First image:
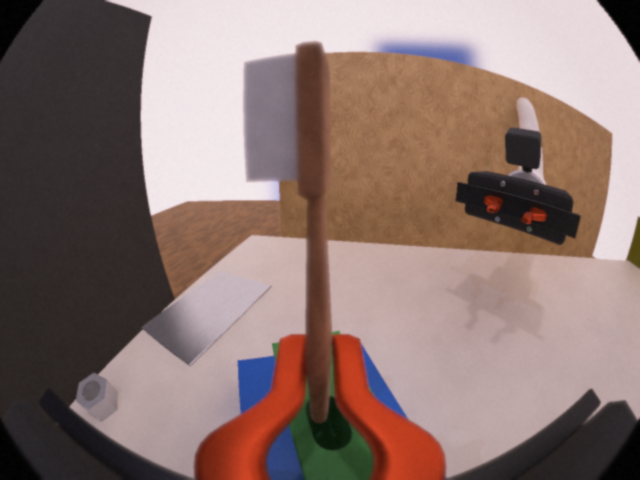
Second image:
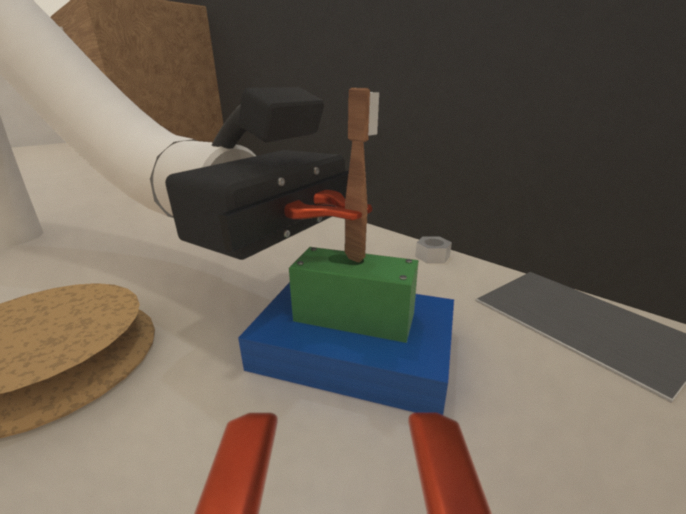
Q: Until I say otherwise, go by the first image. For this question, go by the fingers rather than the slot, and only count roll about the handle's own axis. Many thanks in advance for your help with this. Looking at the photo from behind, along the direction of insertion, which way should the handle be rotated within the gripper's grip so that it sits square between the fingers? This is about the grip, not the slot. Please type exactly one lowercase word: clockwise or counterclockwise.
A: counterclockwise
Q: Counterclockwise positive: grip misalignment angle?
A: -8°
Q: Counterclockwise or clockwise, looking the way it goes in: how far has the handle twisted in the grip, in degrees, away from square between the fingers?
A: clockwise, 8 degrees
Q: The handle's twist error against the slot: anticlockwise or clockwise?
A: The twist error is clockwise.
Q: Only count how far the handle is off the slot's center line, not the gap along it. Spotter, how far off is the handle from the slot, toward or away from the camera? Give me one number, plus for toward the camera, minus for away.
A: -5 mm
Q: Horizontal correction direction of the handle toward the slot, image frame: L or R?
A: R
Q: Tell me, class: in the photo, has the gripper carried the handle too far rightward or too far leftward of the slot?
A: It has carried it too far leftward.
